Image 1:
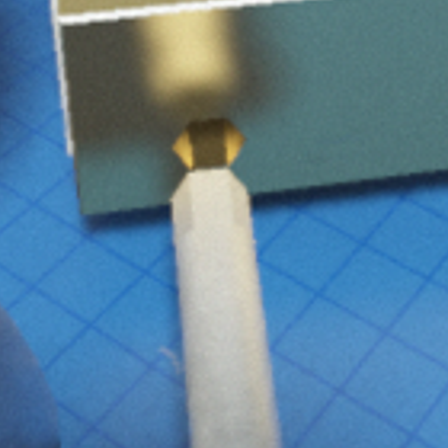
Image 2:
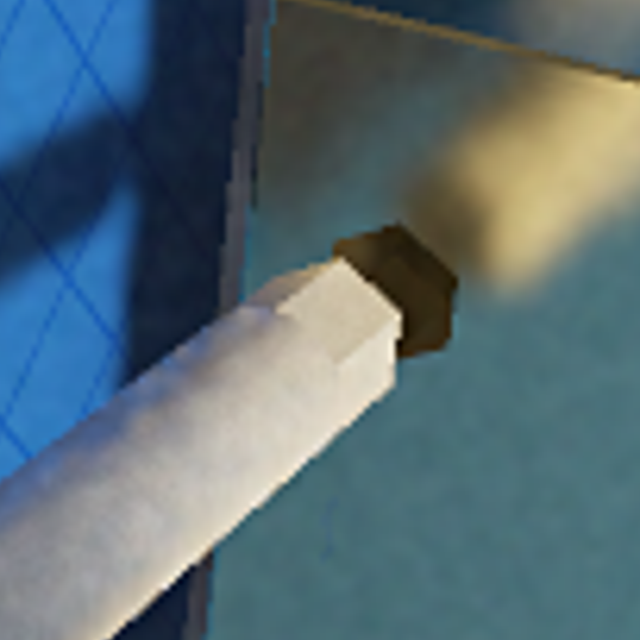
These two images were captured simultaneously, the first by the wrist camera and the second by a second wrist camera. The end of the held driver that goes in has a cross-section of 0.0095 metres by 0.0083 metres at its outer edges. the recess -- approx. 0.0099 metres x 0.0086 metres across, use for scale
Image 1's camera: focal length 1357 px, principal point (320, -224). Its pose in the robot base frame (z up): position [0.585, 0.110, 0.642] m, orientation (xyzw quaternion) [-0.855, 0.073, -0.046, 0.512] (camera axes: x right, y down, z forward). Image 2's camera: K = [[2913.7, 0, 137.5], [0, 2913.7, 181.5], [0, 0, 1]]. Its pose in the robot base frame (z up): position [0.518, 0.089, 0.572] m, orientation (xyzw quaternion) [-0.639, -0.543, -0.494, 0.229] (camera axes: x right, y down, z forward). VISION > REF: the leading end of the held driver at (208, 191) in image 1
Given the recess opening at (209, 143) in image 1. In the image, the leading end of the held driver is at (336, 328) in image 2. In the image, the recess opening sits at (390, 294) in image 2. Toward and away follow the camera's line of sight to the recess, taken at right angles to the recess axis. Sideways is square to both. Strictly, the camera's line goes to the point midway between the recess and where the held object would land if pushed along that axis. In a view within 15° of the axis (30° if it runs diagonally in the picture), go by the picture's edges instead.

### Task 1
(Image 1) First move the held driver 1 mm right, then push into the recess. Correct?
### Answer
Yes. It's already straight, so go ahead.
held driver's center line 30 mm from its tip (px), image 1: (230, 392)
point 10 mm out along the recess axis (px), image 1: (217, 198)
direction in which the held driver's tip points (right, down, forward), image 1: [-0.15, -0.46, 0.87]
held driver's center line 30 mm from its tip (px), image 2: (102, 519)
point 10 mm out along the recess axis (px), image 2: (324, 350)
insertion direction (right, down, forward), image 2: [0.47, -0.31, 0.83]
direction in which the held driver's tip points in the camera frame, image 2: [0.46, -0.29, 0.84]
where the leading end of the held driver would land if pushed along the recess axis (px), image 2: (393, 280)
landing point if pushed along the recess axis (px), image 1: (202, 144)
